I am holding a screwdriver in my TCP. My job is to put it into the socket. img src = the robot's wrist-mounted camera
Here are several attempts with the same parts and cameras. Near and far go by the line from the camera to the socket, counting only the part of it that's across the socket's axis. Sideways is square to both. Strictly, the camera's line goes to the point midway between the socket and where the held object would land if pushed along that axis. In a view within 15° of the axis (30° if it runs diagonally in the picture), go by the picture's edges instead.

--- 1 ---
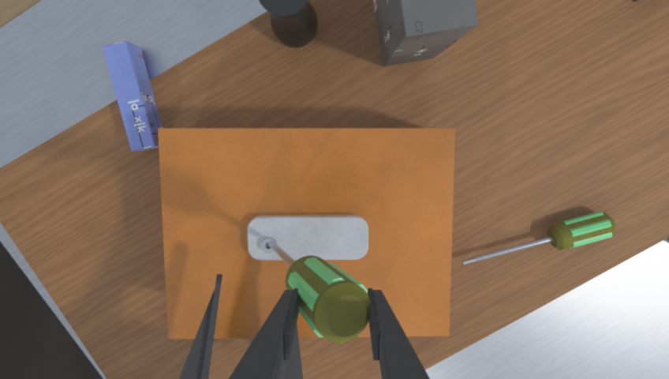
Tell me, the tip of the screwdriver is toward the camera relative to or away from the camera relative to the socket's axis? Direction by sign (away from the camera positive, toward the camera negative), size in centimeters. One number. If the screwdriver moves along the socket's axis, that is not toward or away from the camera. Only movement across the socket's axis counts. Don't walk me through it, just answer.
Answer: -0.42
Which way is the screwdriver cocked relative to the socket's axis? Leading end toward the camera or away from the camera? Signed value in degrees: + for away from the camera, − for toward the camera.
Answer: +12

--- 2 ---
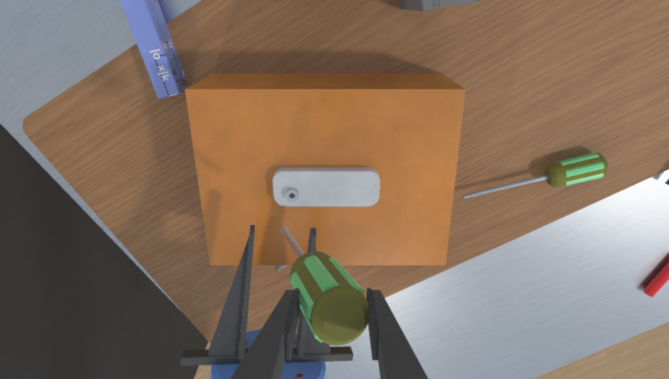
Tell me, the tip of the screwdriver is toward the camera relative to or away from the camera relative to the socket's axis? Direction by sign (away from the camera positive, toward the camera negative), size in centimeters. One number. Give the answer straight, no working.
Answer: 0.00
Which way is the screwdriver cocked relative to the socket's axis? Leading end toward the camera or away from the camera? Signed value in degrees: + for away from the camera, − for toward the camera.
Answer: +18

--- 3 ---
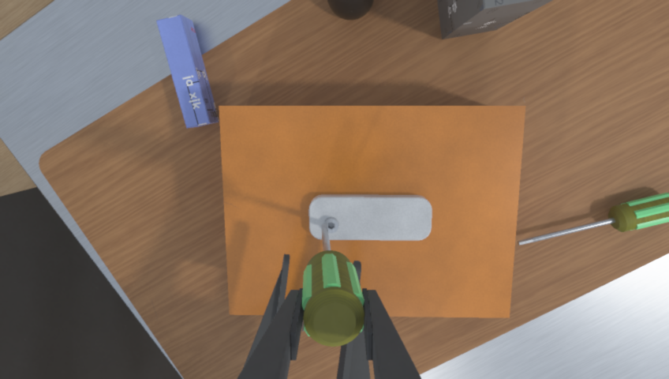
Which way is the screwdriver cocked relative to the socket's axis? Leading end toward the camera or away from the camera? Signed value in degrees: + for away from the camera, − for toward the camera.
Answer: +2

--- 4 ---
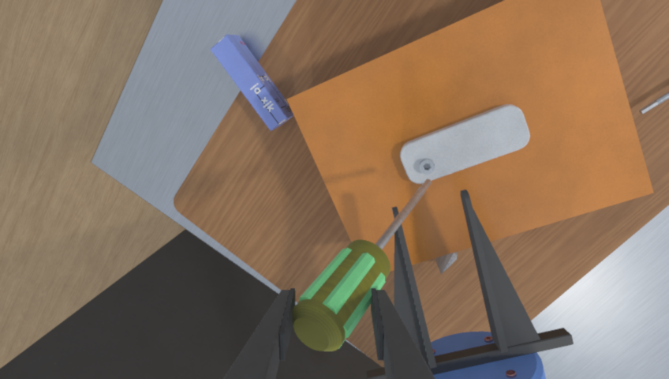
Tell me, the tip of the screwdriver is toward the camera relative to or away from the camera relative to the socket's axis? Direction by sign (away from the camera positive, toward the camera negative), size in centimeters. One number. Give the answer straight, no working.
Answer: +0.09
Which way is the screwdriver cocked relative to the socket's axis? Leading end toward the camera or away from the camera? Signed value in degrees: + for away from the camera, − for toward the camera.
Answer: -9

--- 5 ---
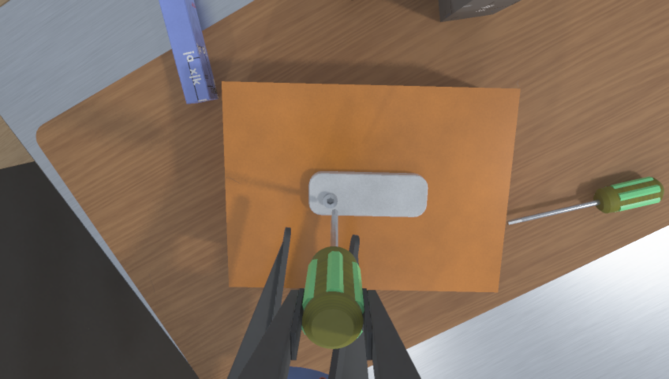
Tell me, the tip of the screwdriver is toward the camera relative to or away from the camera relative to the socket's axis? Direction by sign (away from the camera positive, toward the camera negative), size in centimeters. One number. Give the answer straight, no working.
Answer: +0.29
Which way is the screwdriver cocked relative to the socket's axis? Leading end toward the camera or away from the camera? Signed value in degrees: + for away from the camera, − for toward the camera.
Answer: -2

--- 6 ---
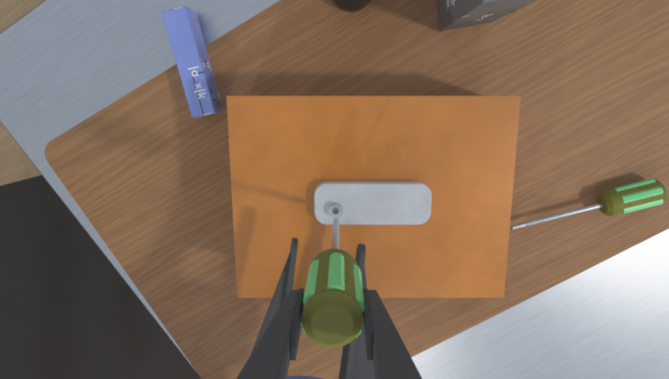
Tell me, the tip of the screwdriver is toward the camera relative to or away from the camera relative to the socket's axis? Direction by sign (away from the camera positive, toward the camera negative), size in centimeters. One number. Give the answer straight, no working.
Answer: +0.19
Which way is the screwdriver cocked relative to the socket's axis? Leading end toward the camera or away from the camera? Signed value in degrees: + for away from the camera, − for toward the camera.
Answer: 0

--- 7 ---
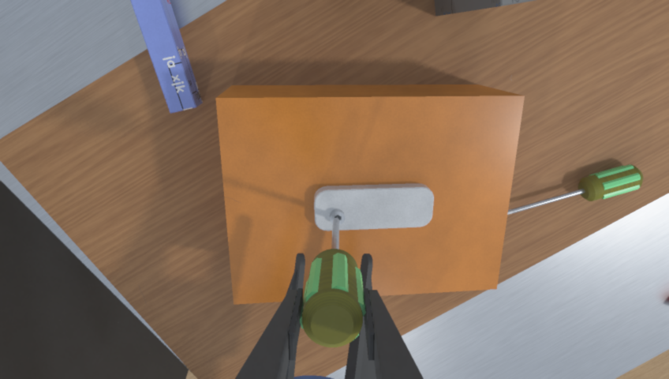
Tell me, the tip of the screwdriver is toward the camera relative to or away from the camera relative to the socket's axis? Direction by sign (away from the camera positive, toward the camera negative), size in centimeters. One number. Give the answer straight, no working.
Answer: -0.03
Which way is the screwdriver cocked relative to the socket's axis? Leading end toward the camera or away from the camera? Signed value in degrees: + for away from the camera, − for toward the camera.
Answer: +9

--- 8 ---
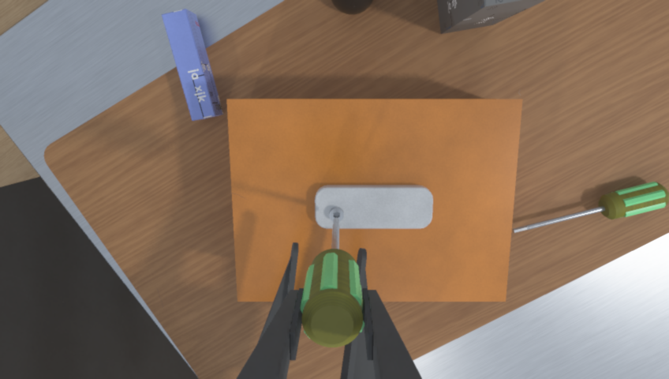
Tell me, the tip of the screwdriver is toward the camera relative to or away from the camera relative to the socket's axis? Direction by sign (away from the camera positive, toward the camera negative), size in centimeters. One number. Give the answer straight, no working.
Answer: 0.00
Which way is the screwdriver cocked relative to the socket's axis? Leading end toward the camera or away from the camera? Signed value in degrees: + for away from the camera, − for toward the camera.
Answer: 0
